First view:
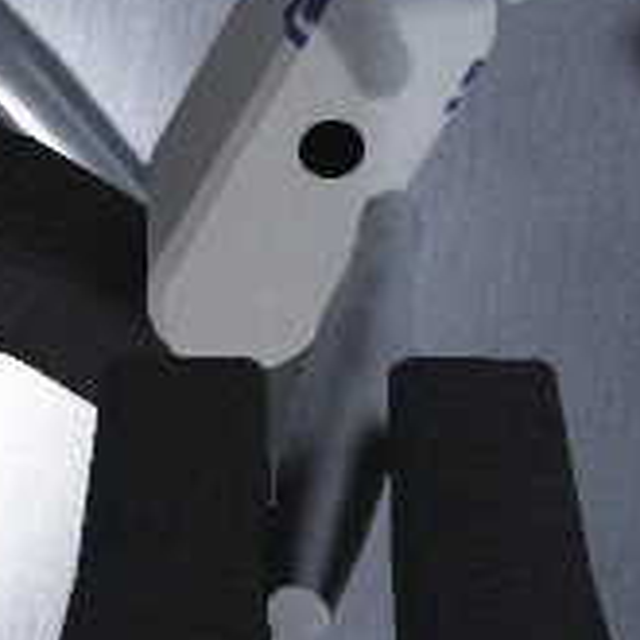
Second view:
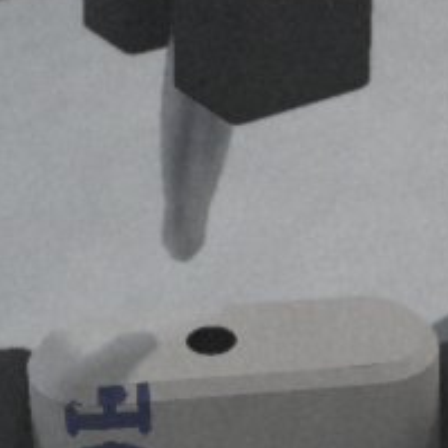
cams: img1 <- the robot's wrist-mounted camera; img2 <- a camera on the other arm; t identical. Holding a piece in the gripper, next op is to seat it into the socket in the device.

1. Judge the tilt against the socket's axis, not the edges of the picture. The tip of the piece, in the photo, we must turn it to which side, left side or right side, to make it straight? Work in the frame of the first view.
left
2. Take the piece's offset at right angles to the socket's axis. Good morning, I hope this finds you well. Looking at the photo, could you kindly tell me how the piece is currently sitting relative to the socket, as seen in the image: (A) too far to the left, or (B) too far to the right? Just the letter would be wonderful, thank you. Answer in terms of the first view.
B
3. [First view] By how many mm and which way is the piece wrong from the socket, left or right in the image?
4 mm right
